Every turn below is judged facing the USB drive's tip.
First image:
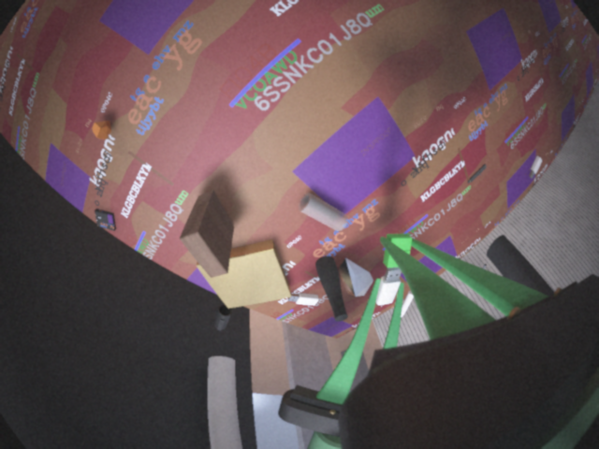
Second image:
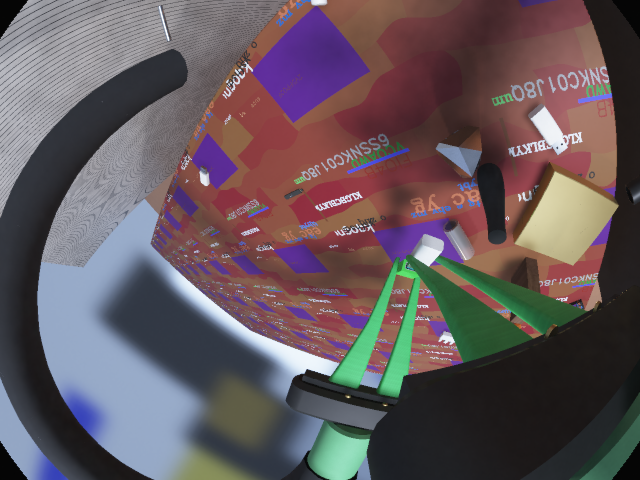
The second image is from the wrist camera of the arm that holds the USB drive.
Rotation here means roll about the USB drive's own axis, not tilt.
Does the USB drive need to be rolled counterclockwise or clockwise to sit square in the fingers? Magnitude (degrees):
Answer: clockwise, 24 degrees
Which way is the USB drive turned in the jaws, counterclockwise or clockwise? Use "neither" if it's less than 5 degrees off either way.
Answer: counterclockwise
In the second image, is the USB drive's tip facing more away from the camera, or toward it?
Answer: away
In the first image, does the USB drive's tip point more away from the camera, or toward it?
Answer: toward
